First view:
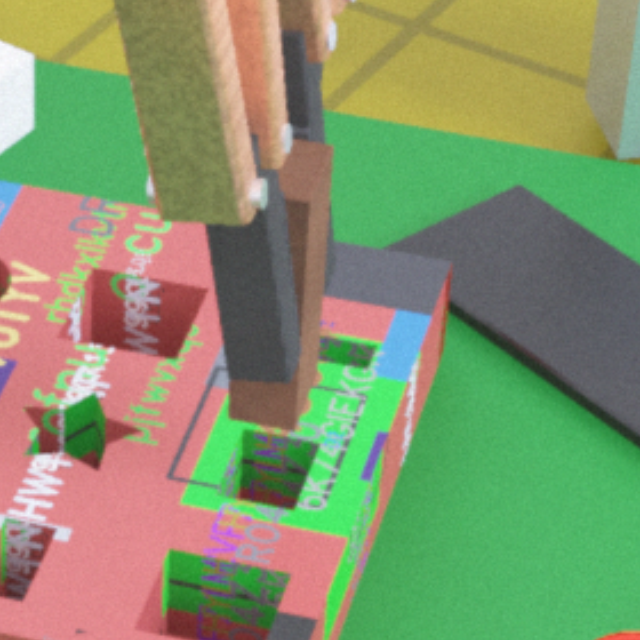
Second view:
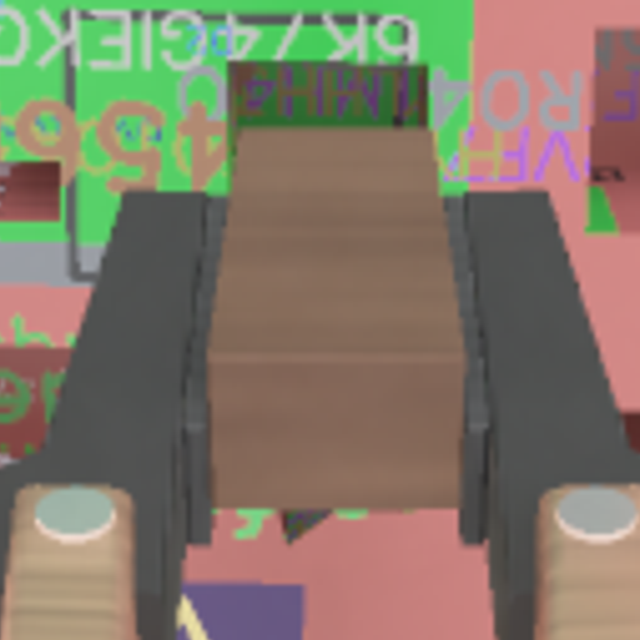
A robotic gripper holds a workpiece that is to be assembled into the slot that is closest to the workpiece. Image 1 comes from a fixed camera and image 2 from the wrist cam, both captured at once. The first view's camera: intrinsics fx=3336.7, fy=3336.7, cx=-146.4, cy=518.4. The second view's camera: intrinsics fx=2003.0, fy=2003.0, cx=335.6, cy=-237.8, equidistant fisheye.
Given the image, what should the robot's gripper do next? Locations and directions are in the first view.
It's lined up and straight, so push it straight in.
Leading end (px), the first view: (272, 396)
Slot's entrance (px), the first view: (268, 468)
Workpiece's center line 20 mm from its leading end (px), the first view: (278, 300)
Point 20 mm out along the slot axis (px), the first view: (274, 376)
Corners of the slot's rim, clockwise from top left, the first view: (243, 428), (321, 443), (294, 511), (214, 495)
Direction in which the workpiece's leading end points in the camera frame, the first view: [0.03, 0.76, 0.65]
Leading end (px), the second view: (336, 190)
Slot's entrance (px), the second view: (327, 131)
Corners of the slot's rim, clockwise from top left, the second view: (227, 59), (429, 62), (425, 201), (227, 198)
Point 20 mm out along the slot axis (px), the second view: (326, 207)
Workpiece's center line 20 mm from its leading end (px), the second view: (336, 280)
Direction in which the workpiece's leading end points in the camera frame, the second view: [0.00, -0.14, 0.99]
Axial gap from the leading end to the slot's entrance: 1.6 cm
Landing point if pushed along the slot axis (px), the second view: (336, 130)
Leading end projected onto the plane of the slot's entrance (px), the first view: (268, 471)
